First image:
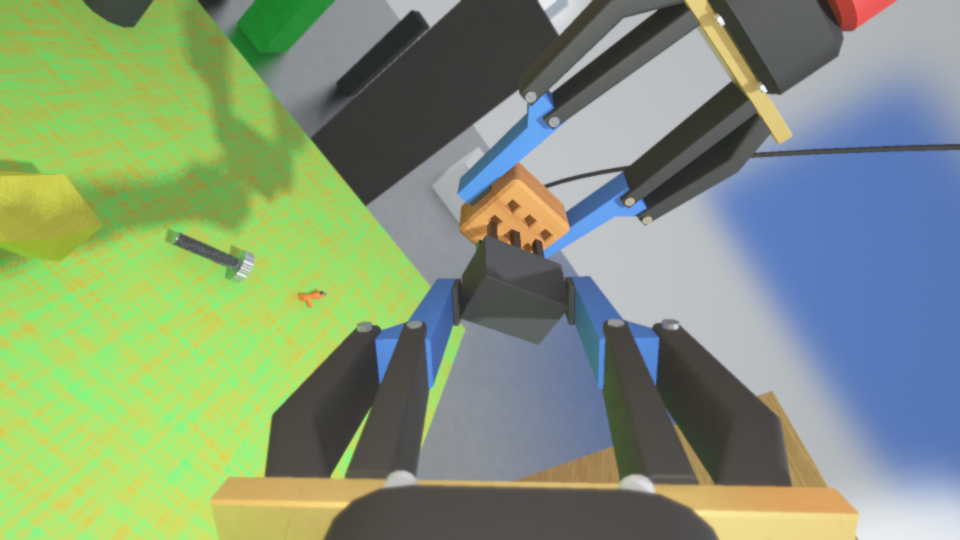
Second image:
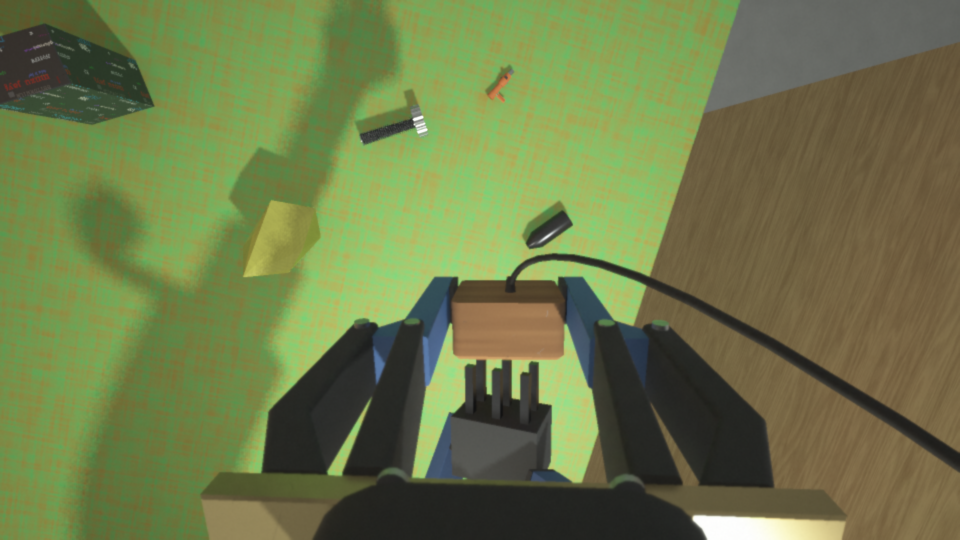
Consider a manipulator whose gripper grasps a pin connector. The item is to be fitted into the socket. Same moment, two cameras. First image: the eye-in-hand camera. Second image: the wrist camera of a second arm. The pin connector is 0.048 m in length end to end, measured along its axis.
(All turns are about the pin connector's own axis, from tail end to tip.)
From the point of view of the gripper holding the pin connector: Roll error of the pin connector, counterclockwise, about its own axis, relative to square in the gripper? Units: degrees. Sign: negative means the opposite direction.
-29
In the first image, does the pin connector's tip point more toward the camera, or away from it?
Away
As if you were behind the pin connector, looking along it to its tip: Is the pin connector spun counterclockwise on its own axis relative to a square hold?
No
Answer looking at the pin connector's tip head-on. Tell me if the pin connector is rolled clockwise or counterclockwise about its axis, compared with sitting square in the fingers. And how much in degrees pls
Counterclockwise, 29°
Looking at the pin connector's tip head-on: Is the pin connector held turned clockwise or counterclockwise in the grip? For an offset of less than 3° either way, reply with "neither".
Counterclockwise
